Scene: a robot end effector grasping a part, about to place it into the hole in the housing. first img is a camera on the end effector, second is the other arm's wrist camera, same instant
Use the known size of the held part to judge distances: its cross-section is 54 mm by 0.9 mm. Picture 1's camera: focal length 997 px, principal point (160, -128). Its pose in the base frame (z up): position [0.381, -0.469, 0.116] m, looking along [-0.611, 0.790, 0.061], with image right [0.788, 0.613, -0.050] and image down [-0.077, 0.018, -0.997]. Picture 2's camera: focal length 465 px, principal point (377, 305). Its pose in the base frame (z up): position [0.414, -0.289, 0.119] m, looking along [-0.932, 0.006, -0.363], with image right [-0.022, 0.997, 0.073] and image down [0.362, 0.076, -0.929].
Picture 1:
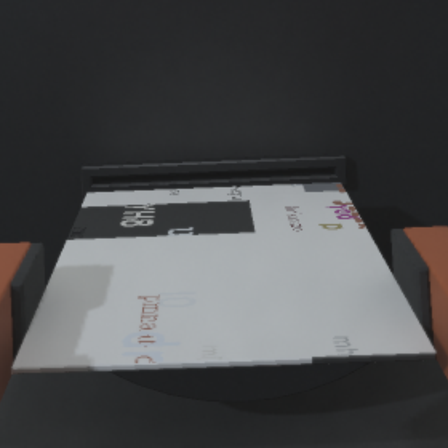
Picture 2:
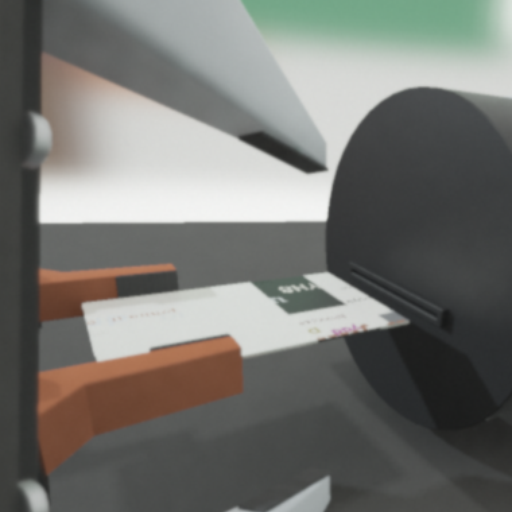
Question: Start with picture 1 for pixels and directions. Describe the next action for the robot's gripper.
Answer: It's lined up and straight, so slide it straight in.
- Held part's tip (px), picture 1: (213, 189)
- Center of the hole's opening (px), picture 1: (213, 177)
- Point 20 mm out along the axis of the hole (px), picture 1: (214, 201)
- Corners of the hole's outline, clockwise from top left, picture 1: (96, 178), (331, 169), (331, 175), (97, 184)
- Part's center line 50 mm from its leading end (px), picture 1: (217, 268)
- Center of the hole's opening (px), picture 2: (388, 291)
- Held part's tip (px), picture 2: (364, 294)
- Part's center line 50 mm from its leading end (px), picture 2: (227, 317)
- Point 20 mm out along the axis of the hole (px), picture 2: (343, 298)
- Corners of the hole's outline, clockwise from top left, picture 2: (352, 269), (434, 313), (433, 317), (352, 273)
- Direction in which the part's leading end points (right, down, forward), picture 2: [0.82, -0.15, 0.55]
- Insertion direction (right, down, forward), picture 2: [0.83, -0.15, 0.54]
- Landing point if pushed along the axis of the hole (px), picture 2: (388, 290)
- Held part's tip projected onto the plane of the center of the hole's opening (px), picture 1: (213, 176)
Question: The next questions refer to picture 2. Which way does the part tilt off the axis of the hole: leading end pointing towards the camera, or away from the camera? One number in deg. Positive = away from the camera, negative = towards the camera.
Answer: 0
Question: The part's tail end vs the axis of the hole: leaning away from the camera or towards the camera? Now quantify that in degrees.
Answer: 0°
